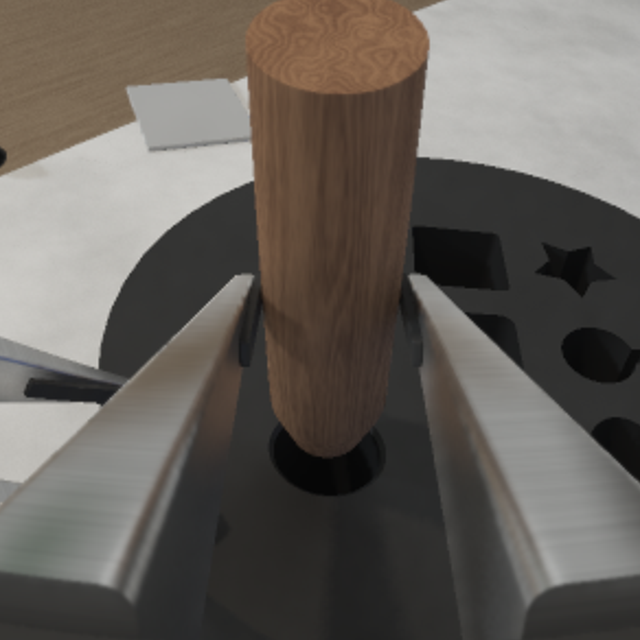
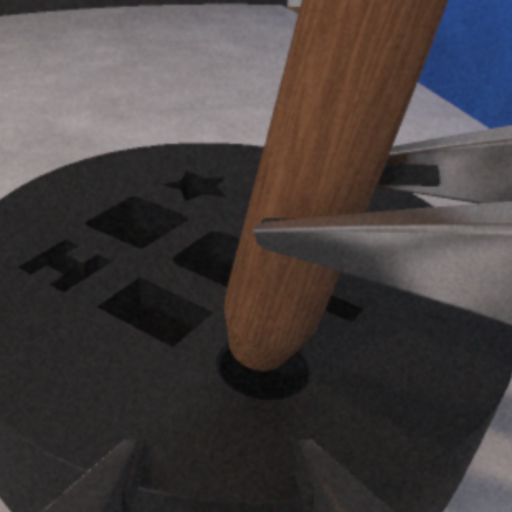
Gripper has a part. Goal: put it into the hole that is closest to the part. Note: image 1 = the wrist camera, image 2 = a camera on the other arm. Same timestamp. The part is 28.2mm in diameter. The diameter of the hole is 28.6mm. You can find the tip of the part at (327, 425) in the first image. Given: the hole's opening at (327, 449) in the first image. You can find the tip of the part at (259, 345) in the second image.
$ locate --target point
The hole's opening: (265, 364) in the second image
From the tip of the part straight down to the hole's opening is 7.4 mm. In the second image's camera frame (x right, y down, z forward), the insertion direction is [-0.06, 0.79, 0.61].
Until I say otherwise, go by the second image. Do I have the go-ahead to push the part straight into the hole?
Not yet. Swing the part's upper end 8° to the left and 9° away from the viewer, pivoting on its leading end. Move the part 2.6 mm to the right. Then guide it straight in.
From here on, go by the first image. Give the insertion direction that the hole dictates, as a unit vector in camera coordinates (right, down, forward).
[-0.11, 0.87, 0.48]
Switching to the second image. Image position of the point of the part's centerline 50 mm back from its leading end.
(300, 224)
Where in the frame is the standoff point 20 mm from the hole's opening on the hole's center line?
(271, 315)
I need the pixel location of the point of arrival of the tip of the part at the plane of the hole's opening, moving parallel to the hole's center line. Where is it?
(257, 363)
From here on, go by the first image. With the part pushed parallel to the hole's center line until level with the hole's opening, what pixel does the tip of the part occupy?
(324, 442)
